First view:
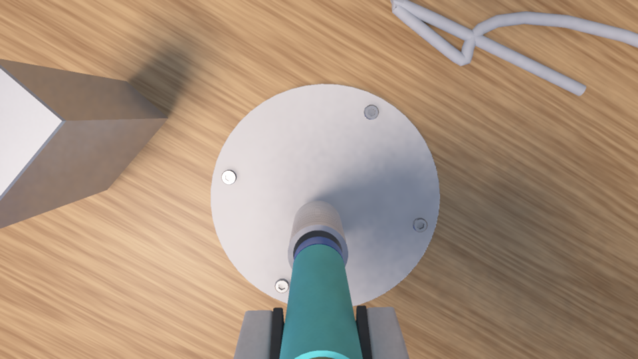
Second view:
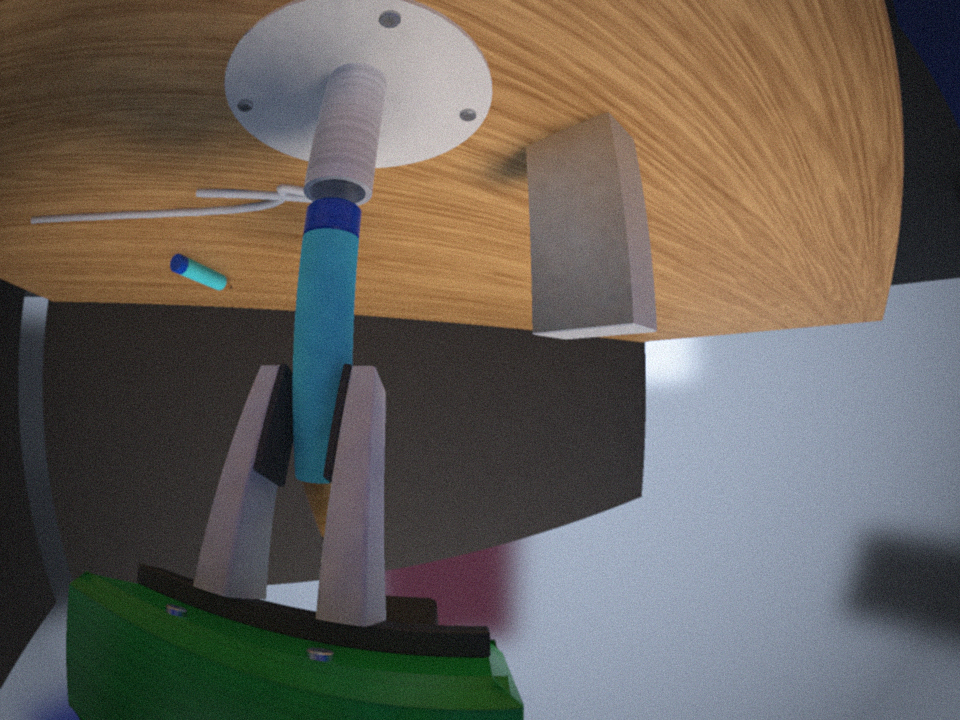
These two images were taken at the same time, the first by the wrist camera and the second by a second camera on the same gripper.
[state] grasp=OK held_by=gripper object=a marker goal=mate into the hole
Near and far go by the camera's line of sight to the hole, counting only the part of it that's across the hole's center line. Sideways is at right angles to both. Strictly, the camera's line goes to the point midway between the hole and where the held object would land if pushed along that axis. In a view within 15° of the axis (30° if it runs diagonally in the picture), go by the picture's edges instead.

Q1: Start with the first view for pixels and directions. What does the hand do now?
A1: It's lined up and straight, so guide it straight in.
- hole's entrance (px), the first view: (317, 254)
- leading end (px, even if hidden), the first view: (318, 259)
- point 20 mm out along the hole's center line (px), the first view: (318, 272)
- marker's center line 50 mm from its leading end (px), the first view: (320, 321)
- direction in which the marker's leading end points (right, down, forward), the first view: [-0.01, -0.15, 0.99]
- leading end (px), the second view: (334, 208)
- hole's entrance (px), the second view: (337, 193)
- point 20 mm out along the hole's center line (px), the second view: (330, 251)
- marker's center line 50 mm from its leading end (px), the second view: (322, 370)
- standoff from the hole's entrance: 5.6 mm
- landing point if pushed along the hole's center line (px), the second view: (336, 192)
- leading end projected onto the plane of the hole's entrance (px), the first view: (318, 255)

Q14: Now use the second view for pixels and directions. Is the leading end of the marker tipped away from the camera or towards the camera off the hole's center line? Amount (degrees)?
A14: 0°

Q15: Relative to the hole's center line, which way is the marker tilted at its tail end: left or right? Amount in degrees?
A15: 0°

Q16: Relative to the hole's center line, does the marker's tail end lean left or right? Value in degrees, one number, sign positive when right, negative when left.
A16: 0
